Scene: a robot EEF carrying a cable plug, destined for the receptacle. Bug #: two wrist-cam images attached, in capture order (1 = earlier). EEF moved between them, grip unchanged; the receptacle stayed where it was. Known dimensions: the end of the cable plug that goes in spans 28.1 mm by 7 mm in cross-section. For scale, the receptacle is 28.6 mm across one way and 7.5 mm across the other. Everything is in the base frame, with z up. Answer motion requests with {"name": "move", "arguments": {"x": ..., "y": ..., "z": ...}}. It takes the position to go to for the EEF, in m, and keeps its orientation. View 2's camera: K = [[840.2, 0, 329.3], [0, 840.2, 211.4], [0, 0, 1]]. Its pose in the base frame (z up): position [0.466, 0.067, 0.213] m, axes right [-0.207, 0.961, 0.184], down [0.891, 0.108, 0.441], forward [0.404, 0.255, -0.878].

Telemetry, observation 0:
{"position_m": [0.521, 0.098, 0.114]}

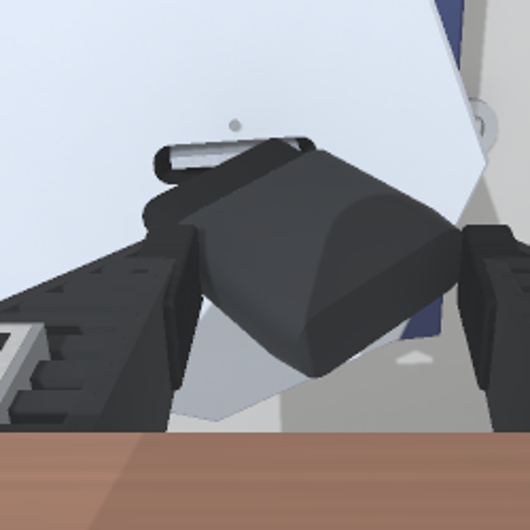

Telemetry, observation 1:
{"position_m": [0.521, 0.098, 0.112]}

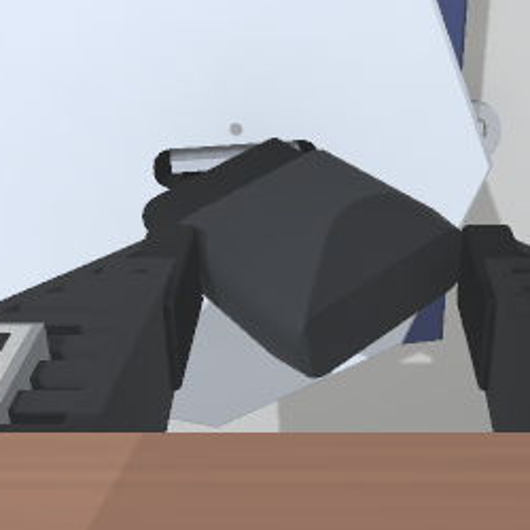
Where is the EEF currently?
[0.521, 0.098, 0.112]
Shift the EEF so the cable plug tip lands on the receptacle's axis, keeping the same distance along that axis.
{"name": "move", "arguments": {"x": 0.520, "y": 0.102, "z": 0.112}}
